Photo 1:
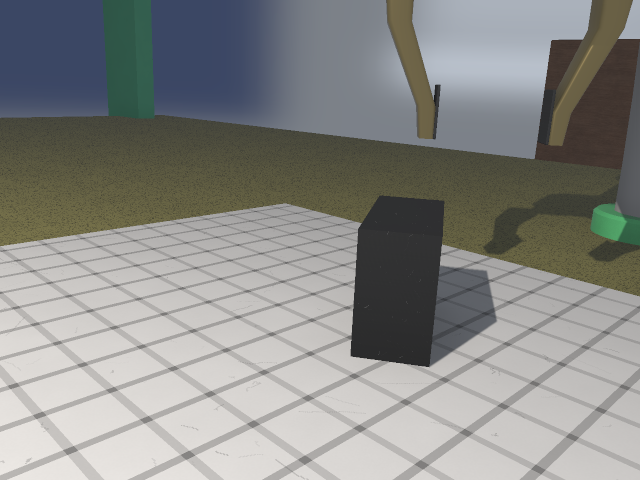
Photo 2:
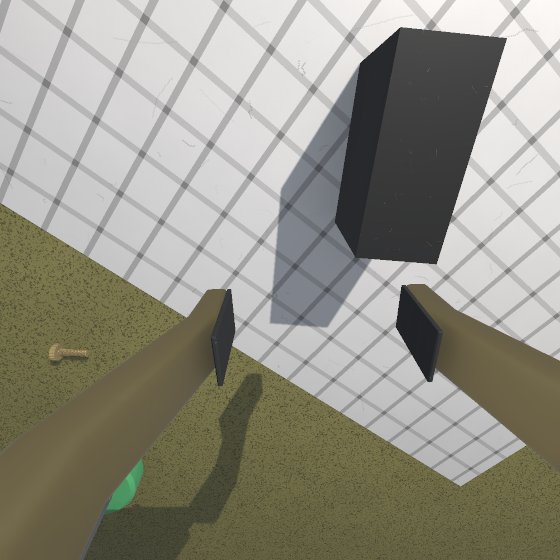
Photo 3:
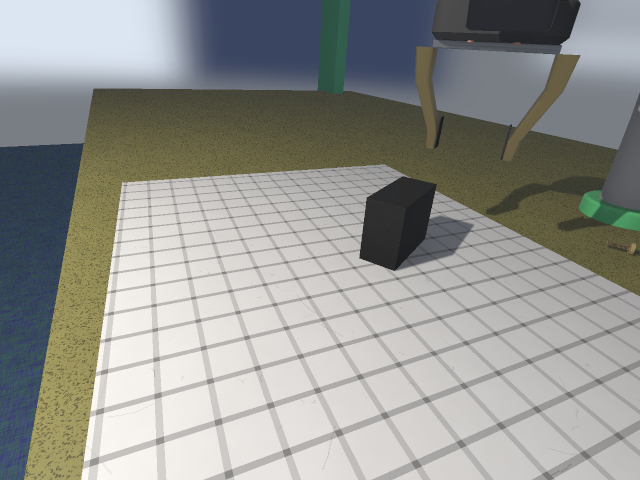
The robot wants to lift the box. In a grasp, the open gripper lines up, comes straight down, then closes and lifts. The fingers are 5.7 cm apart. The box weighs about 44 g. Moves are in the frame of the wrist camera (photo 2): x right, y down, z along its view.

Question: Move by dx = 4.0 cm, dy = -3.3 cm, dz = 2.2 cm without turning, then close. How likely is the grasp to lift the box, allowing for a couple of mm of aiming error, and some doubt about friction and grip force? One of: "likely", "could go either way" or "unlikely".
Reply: could go either way

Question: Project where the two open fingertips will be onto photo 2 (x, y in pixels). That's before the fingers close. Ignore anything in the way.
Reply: (336, 226) and (474, 222)

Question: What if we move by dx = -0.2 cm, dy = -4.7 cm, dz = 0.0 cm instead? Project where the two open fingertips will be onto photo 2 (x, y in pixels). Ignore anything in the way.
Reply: (227, 176) and (392, 171)

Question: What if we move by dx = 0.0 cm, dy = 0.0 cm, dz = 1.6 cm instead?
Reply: (239, 306) and (383, 302)

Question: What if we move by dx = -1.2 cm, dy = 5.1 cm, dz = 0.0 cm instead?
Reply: (200, 457) and (364, 454)

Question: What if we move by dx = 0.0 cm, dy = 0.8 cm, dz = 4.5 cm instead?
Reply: (247, 317) and (363, 315)

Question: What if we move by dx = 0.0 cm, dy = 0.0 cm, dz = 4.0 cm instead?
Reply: (245, 302) and (366, 299)

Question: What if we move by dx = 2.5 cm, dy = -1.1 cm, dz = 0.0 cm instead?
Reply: (305, 279) and (470, 275)

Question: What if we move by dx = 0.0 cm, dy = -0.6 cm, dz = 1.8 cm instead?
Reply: (240, 290) and (381, 287)

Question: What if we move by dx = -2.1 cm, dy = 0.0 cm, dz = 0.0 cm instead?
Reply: (174, 310) and (338, 306)
